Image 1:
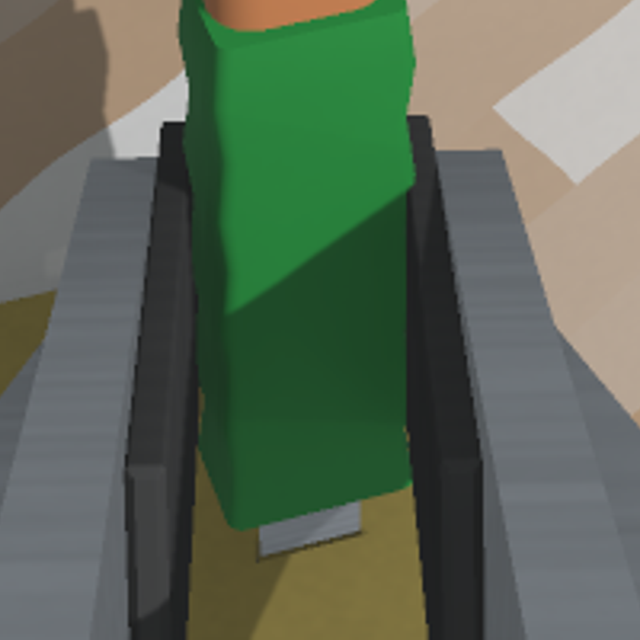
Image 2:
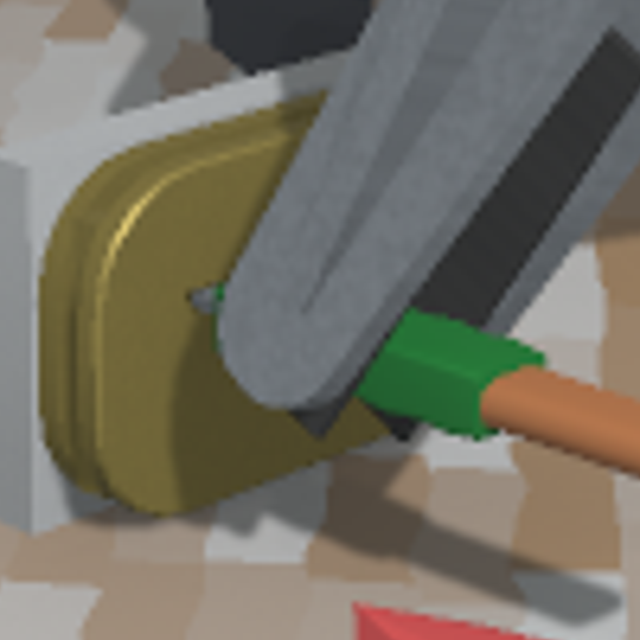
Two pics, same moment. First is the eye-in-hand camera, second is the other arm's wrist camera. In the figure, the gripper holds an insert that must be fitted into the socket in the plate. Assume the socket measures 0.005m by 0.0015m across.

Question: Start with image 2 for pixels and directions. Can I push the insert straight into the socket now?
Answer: Yes. It's lined up and straight, so guide it straight in.
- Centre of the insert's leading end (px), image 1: [306, 533]
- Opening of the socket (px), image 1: [305, 533]
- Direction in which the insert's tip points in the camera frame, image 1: [0.02, 0.82, 0.58]
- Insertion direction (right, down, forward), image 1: [0.02, 0.82, 0.58]
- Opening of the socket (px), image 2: [208, 295]
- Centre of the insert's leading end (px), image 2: [209, 294]
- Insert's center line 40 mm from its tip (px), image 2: [599, 425]
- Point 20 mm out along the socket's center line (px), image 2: [393, 357]
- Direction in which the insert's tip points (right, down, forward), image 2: [-0.68, -0.23, 0.70]
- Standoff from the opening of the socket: 0.2 mm
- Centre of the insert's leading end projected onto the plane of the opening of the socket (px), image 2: [208, 294]
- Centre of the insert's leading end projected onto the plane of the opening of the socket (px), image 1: [306, 535]

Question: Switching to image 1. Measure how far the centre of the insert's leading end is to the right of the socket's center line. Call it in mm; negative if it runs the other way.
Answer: 0.1
